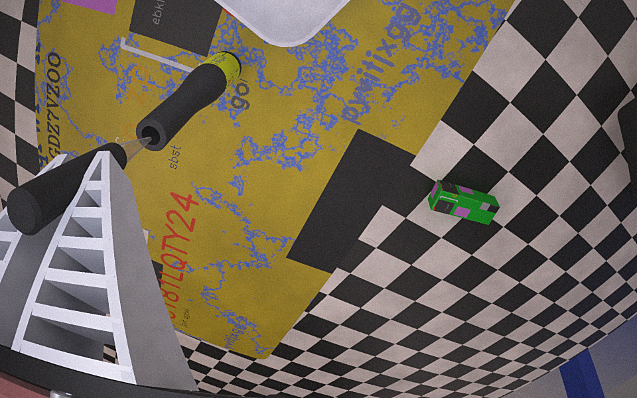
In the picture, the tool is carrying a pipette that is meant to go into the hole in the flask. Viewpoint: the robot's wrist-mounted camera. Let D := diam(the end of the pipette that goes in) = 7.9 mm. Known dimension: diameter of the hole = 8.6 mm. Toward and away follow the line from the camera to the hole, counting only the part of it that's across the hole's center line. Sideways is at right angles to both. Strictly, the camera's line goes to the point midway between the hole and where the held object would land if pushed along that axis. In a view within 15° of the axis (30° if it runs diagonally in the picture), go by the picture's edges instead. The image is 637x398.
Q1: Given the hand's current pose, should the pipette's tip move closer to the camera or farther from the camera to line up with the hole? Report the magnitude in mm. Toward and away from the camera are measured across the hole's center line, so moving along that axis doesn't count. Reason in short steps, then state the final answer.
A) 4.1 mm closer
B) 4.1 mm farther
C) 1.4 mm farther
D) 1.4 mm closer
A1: Tip at x=149, y=138, hole at x=150, y=135
Gap along the axis ≈ 6.3 mm
Pushed straight in, it lands at x=157, y=131
Its miss has a component of 7.9 px closer to the camera
Scale that way ≈ 1.94 px/mm
Offset = 7.9 / 1.94 = 4.1 mm
Answer: B

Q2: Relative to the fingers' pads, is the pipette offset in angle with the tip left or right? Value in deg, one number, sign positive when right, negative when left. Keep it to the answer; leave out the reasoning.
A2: -6

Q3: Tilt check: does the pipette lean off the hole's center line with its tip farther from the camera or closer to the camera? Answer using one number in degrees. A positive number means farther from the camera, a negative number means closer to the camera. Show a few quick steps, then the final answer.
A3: If it were straight, the pipette would be seen about 41° from end-on
It's seen about 23° from end-on
Its back end leans 41 - 23 = 18° closer to the camera, so its tip points farther from the camera
Answer: 18

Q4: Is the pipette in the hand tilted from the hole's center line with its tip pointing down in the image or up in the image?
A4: down
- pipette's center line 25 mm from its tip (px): x=122, y=153
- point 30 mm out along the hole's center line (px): x=111, y=177
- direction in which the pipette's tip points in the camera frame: [-0.11, -0.33, 0.94]
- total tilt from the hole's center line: 20°
